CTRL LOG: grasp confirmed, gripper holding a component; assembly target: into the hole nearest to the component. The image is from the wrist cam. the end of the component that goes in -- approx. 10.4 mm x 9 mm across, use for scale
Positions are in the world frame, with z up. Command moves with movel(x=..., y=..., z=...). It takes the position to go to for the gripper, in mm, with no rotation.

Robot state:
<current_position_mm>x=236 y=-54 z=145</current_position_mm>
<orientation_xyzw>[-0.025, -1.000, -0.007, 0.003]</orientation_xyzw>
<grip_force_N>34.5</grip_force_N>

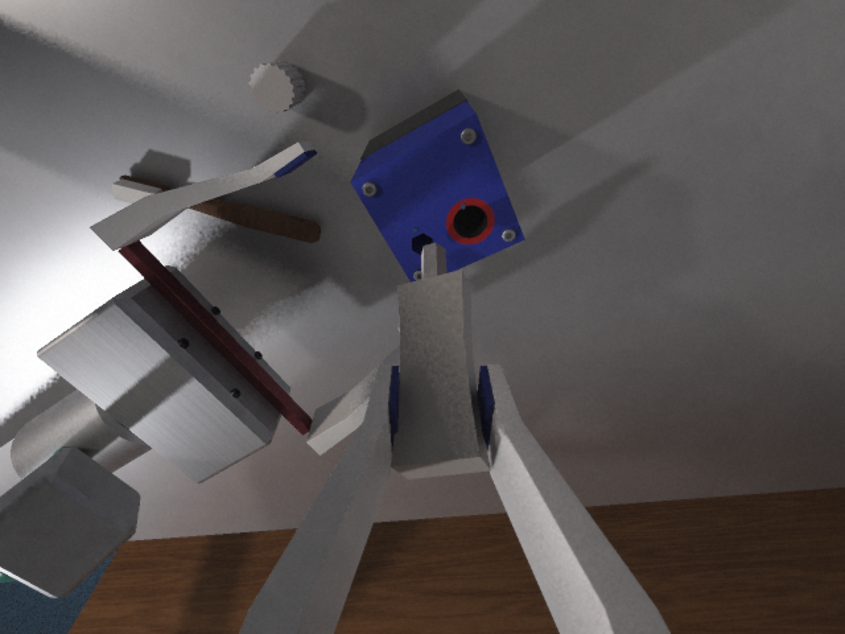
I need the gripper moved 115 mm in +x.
movel(x=351, y=-54, z=145)
